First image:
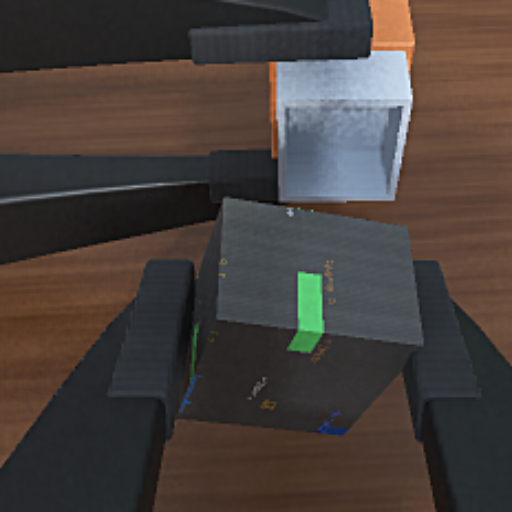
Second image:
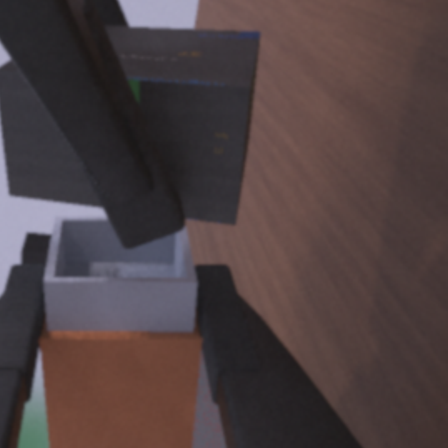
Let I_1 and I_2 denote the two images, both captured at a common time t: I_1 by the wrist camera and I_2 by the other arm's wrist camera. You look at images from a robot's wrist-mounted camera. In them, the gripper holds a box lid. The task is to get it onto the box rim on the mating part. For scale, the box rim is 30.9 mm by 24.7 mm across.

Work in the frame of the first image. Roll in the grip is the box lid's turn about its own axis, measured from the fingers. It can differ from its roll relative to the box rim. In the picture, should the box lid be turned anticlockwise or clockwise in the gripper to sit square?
anticlockwise

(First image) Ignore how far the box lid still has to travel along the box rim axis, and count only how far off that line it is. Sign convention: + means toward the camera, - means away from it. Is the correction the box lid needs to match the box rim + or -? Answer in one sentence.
The correction is +.

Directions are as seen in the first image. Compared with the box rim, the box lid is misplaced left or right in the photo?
Left

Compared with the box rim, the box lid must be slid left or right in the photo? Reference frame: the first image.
Right

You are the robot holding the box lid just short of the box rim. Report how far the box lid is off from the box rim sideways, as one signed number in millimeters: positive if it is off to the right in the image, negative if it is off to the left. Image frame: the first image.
-11 mm

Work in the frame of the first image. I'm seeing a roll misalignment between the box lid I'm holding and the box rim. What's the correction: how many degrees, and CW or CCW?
15° CCW
